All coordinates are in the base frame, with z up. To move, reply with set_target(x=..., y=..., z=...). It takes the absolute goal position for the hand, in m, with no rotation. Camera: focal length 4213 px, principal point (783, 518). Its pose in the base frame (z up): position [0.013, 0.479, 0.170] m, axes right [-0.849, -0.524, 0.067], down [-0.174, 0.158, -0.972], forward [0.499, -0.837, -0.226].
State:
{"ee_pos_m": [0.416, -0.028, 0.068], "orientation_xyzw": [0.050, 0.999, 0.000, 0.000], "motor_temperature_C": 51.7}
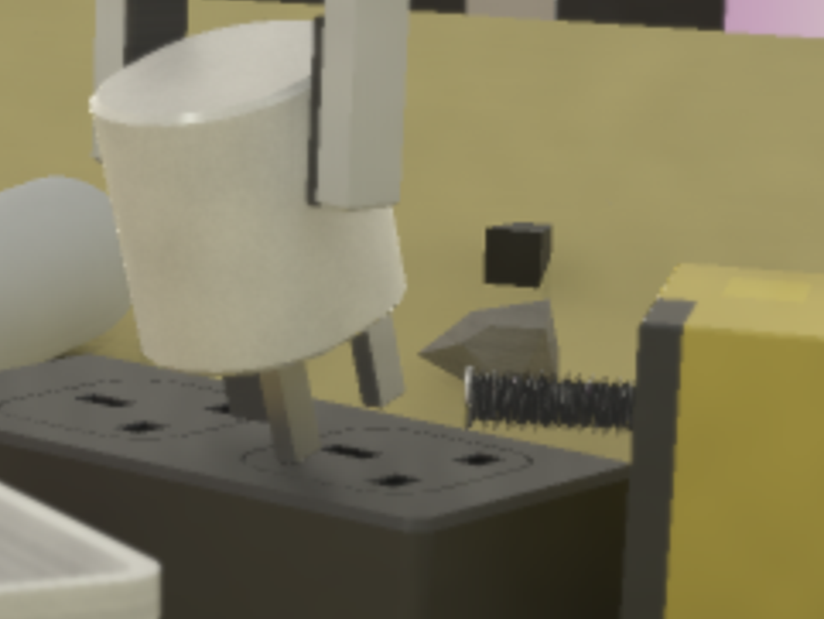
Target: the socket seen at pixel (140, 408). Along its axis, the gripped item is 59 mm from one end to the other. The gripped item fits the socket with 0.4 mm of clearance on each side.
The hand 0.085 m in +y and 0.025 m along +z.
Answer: set_target(x=0.416, y=0.057, z=0.093)
